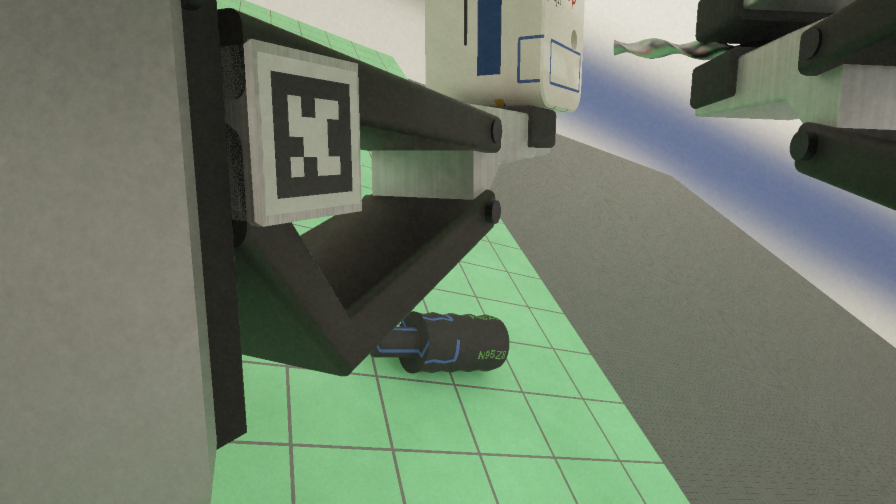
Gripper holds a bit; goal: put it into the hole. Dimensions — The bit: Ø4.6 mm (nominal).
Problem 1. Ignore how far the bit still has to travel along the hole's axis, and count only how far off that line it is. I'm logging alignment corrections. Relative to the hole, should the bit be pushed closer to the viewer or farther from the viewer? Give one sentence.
It should be pushed farther from the viewer.
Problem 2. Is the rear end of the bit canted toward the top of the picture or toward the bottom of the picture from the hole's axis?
Down
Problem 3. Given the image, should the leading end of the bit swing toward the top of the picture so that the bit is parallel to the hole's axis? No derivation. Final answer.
No
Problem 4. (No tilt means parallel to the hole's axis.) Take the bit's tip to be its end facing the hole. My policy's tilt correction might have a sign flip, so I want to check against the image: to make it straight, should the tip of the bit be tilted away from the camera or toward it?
The tip should be tilted away from the camera.
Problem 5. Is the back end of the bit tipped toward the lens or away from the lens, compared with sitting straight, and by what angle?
Away from the lens, 4°
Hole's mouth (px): [574, 40]
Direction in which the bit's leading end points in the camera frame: [-0.91, -0.16, 0.38]
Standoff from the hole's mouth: 12 mm
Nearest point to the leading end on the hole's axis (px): [620, 35]
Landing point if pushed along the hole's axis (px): [566, 51]
